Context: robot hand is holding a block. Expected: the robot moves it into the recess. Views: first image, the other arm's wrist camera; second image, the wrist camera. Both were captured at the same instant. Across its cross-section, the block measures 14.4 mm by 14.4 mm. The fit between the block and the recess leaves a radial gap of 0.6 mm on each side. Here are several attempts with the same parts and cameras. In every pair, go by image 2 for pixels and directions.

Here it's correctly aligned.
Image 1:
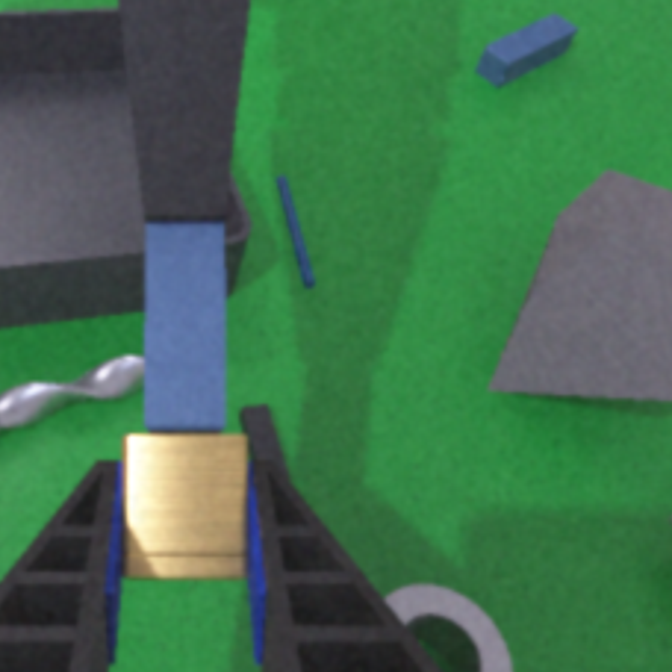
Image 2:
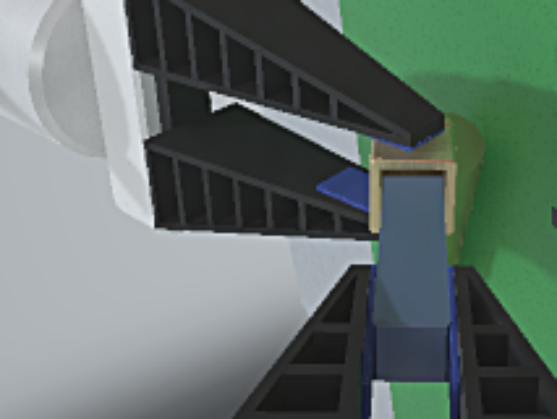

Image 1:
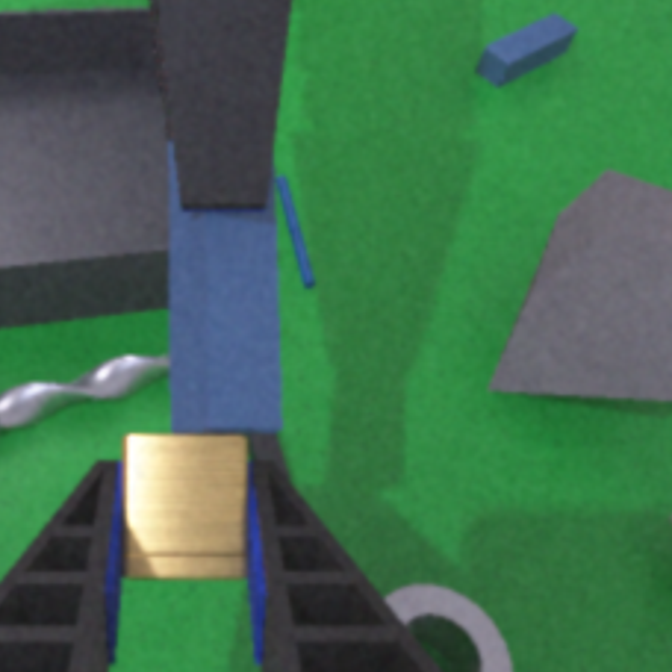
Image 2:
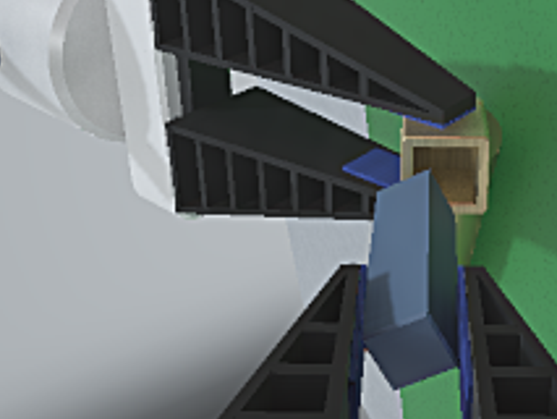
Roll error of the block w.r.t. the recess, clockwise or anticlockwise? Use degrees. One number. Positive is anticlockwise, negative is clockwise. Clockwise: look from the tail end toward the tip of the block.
28

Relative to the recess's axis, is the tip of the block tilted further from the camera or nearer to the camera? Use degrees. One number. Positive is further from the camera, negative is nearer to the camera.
1

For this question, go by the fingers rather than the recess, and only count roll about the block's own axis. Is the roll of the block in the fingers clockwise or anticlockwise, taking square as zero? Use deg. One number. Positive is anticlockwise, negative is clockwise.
28

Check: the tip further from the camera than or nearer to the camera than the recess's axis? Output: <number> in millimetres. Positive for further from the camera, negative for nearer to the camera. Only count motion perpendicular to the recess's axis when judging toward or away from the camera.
6.8

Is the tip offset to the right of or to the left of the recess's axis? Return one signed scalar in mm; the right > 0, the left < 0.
-7.2
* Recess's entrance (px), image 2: [445, 176]
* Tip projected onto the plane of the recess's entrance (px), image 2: [416, 201]

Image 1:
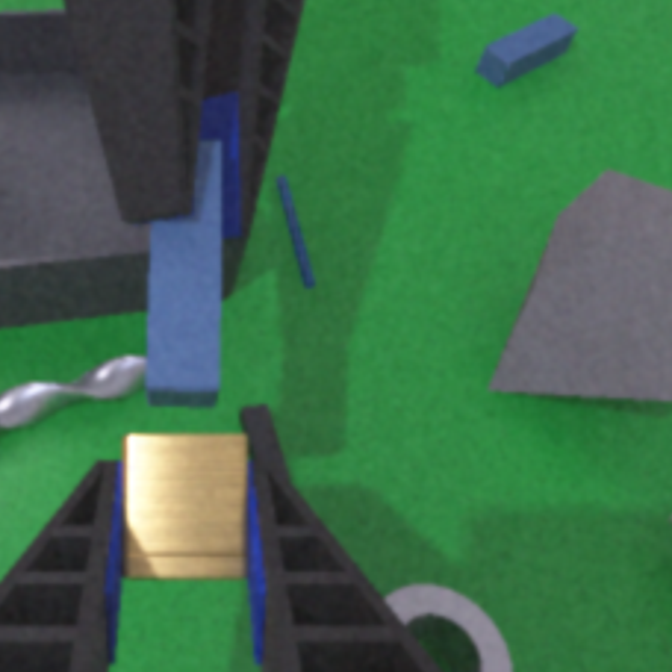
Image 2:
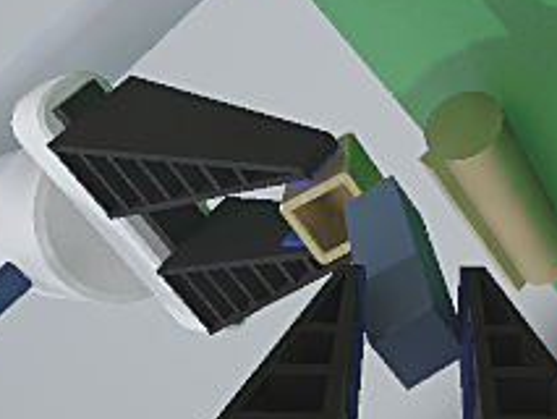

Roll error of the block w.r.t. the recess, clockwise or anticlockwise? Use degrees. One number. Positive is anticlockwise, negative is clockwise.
1

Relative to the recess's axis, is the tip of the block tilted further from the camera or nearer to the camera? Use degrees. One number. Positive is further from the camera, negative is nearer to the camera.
4

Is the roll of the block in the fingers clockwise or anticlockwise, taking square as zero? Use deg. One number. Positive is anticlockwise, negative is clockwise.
32

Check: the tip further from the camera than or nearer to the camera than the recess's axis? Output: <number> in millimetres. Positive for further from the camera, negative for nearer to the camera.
-9.4

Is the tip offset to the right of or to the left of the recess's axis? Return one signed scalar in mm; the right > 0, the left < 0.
12.1
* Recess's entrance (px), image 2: [334, 219]
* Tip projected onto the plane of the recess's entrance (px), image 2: [383, 192]

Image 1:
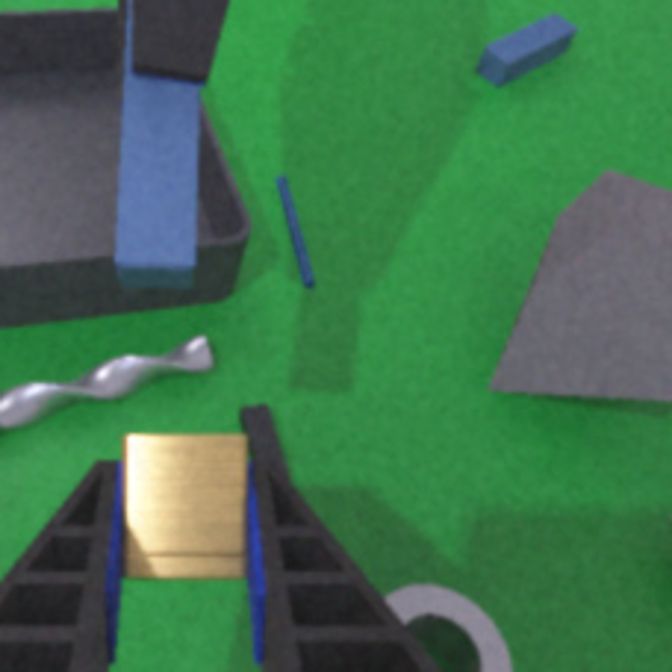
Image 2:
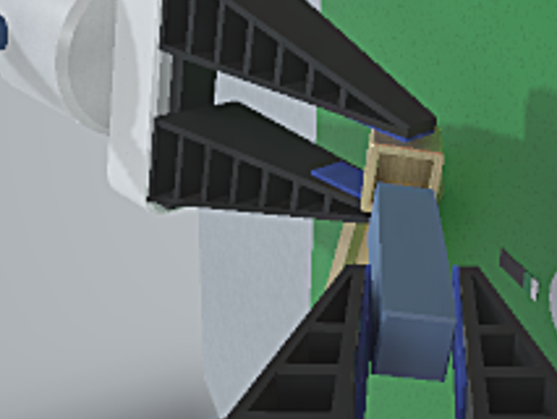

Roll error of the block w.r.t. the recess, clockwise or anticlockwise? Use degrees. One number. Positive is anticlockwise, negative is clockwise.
-1

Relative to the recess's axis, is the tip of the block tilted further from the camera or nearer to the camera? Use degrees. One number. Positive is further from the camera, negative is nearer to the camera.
-2

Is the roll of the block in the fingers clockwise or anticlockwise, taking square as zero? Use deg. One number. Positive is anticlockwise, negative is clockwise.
-10

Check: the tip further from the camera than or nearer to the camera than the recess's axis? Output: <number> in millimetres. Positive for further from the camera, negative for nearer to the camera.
-5.6

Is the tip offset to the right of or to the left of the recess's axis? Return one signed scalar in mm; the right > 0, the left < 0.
-0.4
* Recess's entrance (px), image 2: [402, 183]
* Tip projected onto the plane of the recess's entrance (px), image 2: [401, 165]

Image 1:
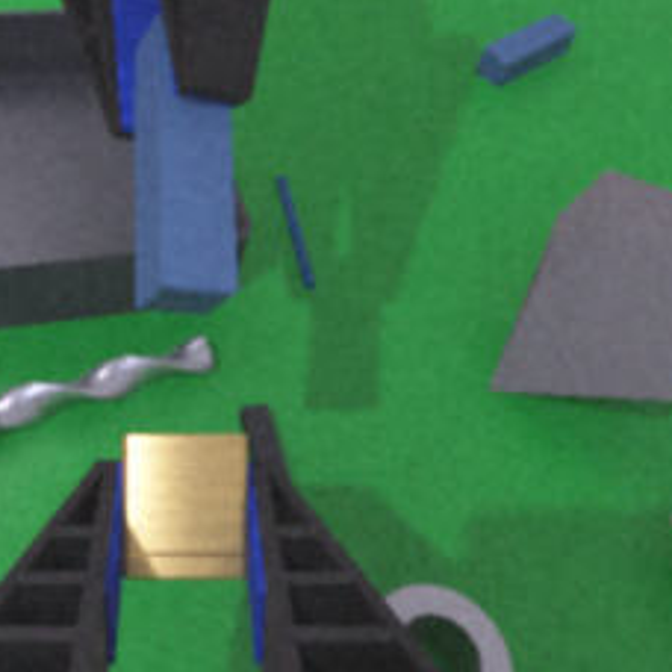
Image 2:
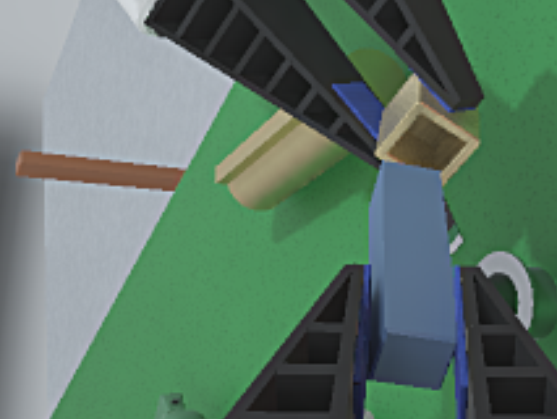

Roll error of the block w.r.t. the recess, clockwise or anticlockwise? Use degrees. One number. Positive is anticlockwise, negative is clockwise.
21

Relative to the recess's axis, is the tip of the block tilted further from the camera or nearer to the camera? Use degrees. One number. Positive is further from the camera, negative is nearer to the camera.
-2

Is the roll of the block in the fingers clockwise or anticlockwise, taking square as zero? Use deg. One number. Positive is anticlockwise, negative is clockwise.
-14

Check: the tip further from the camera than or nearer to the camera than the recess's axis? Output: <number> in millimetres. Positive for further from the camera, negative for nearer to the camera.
-3.0

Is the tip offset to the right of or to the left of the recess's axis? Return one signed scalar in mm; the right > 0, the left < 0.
-5.1
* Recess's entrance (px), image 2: [427, 149]
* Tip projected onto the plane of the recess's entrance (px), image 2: [409, 138]
